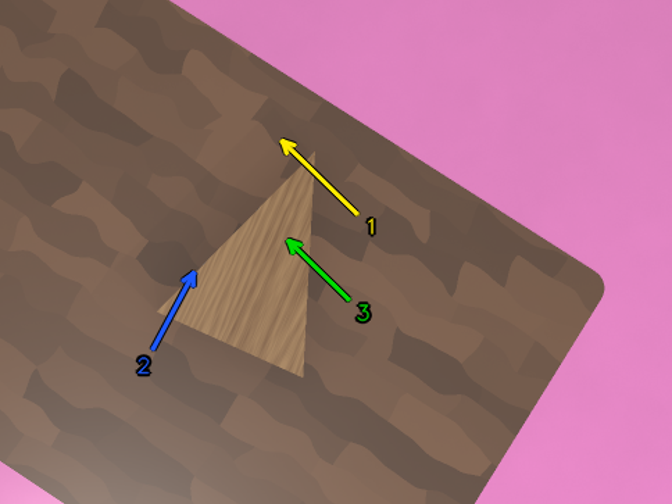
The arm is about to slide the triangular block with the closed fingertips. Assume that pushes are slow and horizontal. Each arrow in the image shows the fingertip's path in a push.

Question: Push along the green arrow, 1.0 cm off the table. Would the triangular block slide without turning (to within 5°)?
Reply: No.
